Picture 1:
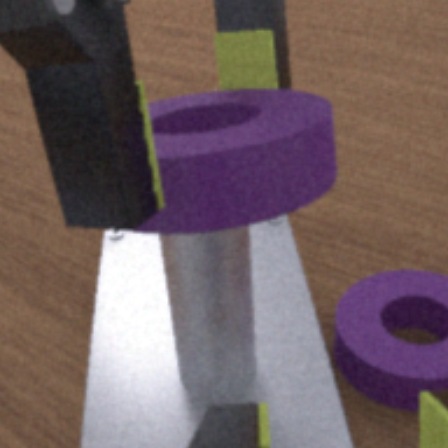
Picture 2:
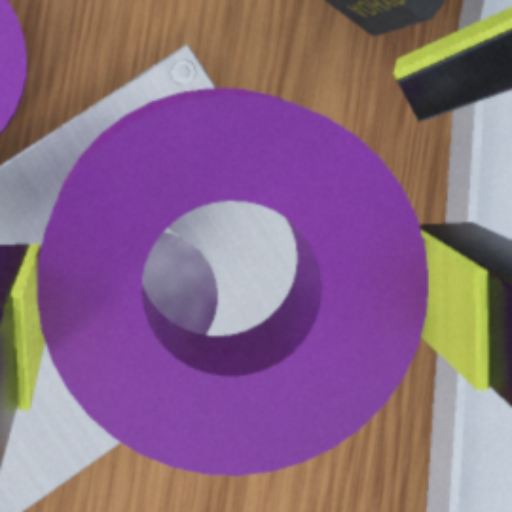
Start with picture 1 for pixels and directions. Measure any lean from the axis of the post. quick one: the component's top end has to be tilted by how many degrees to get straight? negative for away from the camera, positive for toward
+9°
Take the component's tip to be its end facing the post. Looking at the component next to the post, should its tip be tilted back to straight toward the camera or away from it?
Its tip should be tilted back away from the camera.
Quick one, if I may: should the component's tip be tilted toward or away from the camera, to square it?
Away
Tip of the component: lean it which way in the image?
Left
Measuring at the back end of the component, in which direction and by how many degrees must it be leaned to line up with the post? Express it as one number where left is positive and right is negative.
-3°
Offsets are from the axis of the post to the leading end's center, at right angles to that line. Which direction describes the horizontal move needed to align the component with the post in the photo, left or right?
Left
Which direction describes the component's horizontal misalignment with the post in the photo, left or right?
Right
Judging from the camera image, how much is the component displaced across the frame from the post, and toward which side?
2.8 mm toward the right
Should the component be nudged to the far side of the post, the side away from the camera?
Yes
